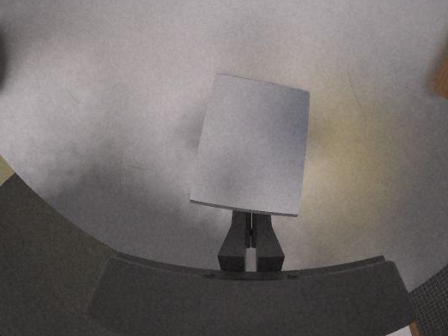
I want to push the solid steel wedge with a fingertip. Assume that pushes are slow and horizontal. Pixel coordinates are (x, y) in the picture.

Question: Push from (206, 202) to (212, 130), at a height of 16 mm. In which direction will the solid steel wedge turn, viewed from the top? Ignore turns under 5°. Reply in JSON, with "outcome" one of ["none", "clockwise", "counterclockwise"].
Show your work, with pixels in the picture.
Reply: In the picture, it goes mostly up.
The center of mass is at (251, 148).
The push's line passes left of the center of mass.
Pushing up, left of the center of mass, turns it clockwise.
Answer: {"outcome": "clockwise"}
